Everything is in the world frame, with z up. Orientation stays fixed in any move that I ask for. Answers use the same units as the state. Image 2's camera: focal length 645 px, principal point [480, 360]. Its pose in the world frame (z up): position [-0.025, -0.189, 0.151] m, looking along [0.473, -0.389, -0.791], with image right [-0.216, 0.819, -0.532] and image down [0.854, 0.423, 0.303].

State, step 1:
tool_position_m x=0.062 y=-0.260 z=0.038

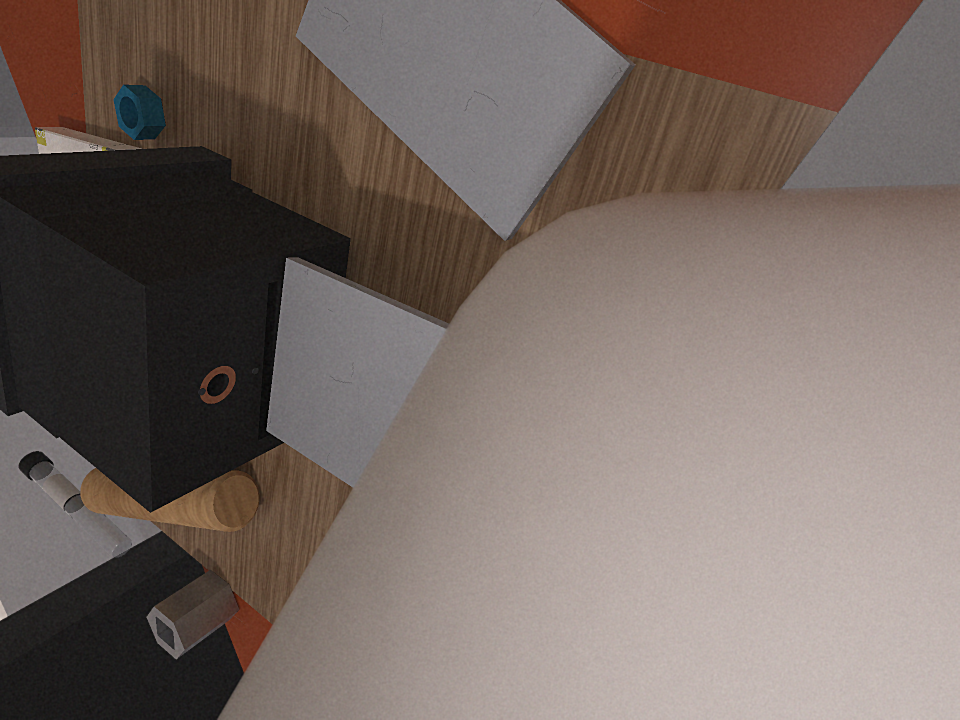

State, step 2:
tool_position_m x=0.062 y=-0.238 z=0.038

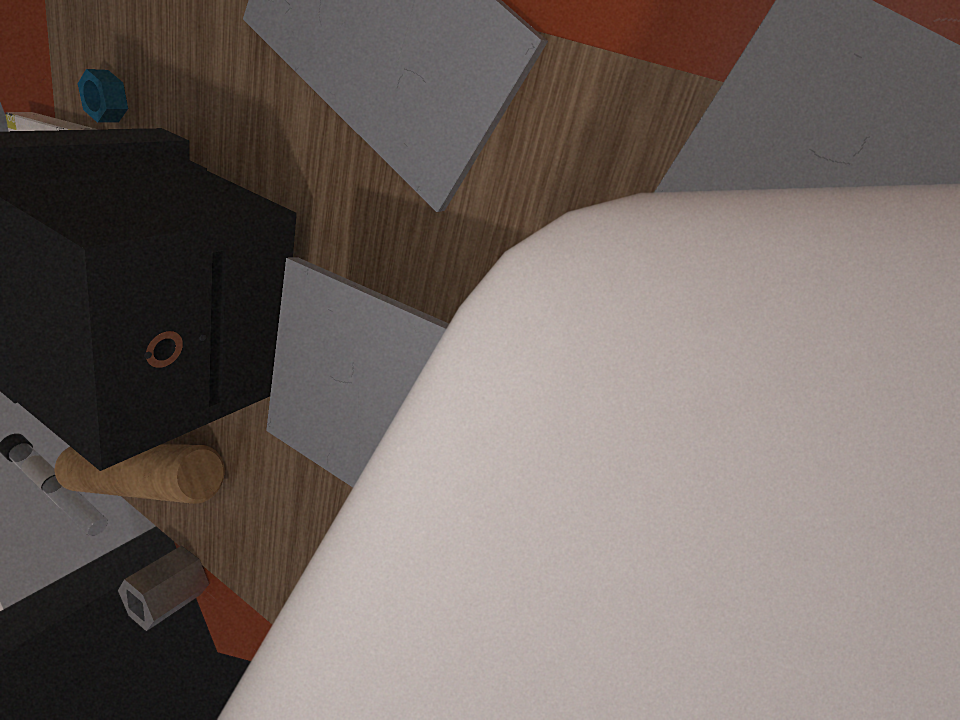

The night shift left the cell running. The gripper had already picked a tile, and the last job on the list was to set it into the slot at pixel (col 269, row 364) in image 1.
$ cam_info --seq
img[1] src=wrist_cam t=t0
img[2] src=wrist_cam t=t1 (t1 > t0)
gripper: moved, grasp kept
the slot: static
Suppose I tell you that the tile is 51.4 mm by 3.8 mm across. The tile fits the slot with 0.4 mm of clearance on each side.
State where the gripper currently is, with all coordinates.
x=0.062 y=-0.238 z=0.038
